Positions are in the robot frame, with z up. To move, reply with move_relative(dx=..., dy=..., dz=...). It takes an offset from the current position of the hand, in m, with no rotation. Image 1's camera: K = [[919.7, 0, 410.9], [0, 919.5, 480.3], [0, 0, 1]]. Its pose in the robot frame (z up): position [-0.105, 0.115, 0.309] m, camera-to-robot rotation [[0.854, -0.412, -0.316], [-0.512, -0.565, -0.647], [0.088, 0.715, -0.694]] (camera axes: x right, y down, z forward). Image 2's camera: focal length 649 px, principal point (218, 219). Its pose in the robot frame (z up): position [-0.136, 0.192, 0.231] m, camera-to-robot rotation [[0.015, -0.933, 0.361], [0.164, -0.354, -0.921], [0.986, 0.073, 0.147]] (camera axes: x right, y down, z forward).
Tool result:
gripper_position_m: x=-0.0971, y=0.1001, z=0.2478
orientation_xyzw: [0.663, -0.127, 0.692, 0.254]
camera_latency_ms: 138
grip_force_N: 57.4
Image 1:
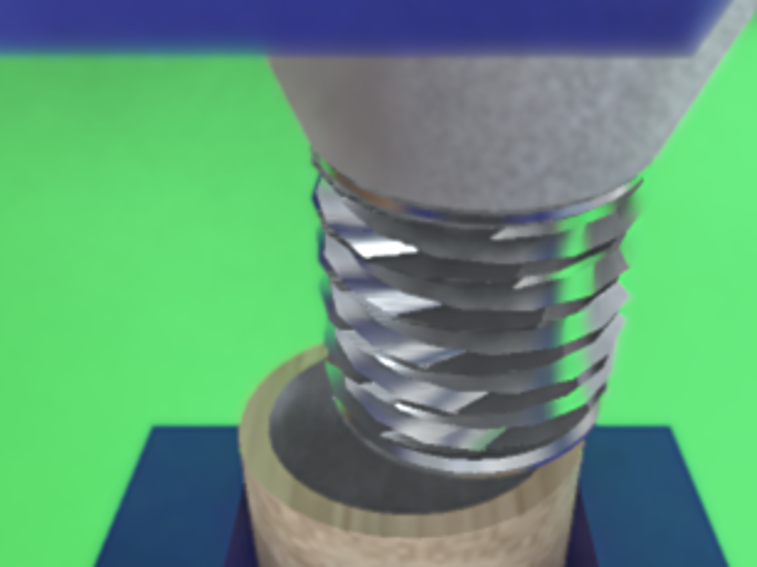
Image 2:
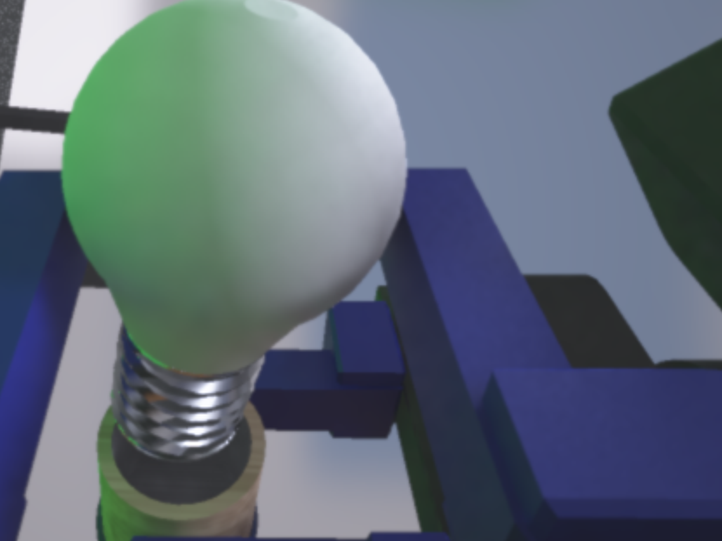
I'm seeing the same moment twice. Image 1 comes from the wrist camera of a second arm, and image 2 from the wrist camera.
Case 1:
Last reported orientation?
[0.663, -0.127, 0.692, 0.254]
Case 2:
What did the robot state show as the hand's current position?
x=-0.0971, y=0.1001, z=0.2478
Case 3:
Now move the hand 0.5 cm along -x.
move_relative(dx=-0.0050, dy=0.0000, dz=0.0000)
